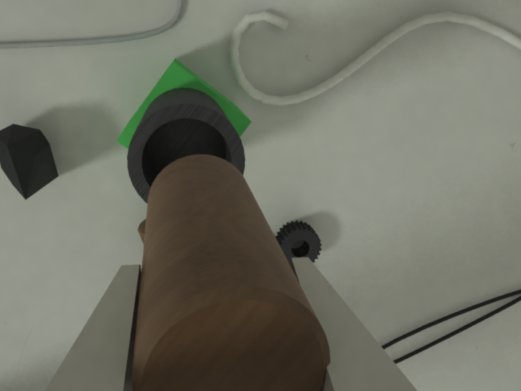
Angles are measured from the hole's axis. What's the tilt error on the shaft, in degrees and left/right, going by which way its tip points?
1.5° left
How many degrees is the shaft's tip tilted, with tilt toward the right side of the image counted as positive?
-1.5°
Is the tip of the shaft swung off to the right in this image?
No.
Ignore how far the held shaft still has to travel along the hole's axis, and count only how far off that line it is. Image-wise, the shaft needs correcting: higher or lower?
Higher
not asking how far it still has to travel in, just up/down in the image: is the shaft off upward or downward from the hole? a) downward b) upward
a
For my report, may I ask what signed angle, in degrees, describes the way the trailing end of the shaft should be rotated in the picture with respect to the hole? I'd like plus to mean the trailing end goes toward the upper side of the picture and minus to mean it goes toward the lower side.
+2.2°
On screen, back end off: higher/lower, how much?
Lower, 2.2°
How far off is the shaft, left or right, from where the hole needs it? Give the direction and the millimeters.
3.0 mm right
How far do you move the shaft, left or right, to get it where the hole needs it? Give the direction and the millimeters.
3.0 mm left
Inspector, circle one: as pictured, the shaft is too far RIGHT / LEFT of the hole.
Right
